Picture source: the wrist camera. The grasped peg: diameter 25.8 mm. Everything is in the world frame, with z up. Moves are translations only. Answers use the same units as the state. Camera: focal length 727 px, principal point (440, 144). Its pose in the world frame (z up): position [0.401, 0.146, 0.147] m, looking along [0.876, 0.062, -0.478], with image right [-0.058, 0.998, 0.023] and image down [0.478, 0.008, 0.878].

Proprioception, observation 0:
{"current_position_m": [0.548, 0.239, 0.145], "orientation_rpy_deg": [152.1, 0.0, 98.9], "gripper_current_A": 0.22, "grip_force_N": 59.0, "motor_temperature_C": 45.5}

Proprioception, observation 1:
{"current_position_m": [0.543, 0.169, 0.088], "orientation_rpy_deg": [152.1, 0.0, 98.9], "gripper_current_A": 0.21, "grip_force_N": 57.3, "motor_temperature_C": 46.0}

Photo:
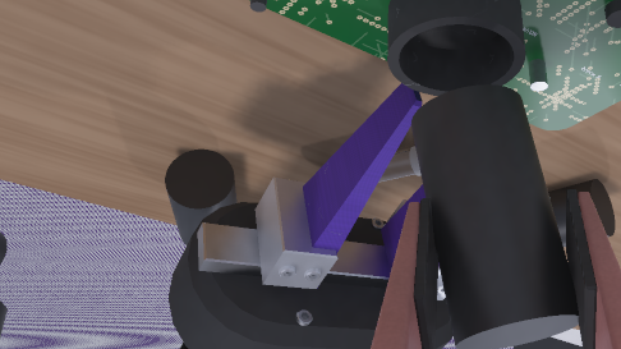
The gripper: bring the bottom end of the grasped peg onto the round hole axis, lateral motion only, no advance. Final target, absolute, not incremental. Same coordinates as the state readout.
[0.540, 0.167, 0.088]
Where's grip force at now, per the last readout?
57.3 N
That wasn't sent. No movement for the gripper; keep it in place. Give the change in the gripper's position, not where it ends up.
[0.000, 0.000, 0.000]
